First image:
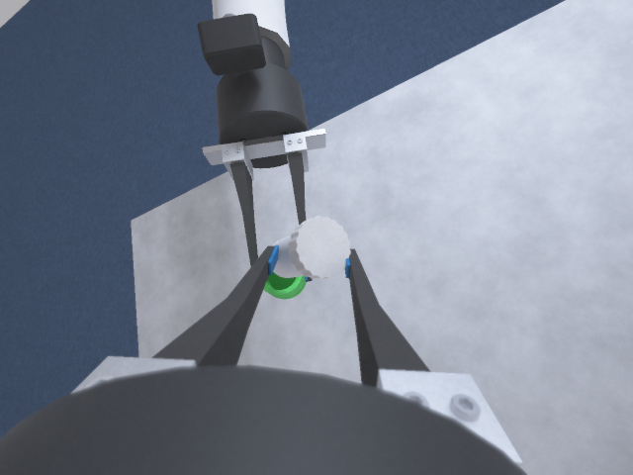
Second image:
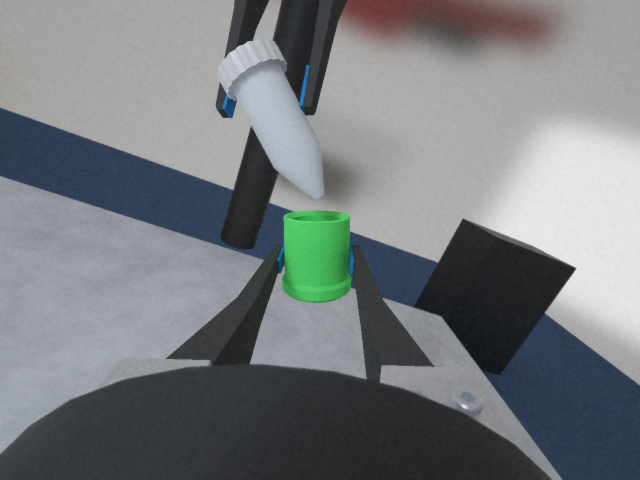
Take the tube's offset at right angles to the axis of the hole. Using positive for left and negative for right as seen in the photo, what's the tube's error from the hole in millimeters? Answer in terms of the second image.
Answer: -0.9 mm
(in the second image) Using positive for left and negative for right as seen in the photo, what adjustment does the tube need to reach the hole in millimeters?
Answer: +0.9 mm
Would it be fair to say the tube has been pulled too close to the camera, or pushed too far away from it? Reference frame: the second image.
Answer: pulled
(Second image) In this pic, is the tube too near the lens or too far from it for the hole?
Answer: Too near
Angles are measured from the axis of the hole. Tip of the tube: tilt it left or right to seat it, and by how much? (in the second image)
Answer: Left by 28°
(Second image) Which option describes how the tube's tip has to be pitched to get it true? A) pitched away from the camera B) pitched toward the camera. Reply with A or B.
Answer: A
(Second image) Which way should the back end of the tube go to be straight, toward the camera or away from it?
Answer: Toward the camera, by 8°.
